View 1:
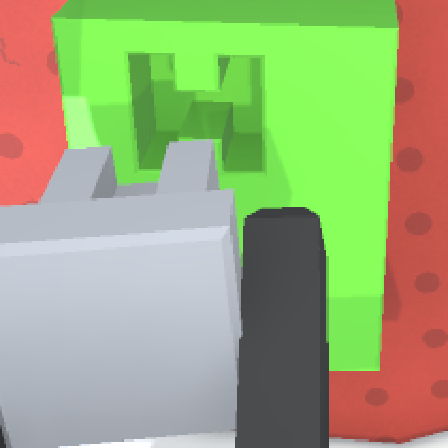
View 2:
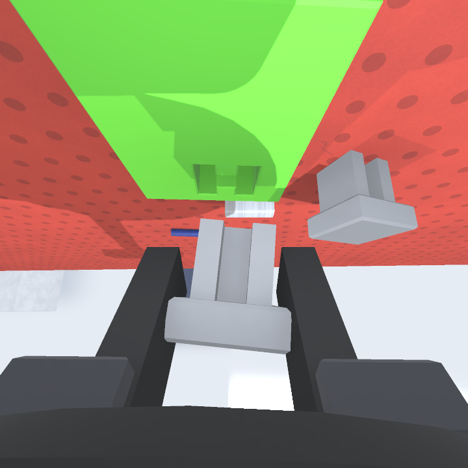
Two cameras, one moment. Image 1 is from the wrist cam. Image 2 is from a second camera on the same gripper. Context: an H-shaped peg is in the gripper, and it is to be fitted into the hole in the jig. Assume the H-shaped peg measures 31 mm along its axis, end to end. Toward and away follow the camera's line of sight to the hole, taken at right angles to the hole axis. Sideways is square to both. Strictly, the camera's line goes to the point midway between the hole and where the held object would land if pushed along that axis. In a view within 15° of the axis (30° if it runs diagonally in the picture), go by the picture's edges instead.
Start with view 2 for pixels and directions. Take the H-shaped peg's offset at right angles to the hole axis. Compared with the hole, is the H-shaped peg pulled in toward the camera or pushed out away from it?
Pulled in
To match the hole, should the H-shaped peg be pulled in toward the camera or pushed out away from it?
Pushed out
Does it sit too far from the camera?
No.
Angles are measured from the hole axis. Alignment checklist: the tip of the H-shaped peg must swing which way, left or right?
left
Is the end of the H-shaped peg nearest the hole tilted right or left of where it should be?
right
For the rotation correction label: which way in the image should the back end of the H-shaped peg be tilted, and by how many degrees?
Right, 5°
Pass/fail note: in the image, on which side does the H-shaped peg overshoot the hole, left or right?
Right
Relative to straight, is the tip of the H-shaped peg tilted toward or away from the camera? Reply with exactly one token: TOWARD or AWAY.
TOWARD
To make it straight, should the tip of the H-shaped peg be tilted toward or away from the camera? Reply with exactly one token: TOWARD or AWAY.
AWAY
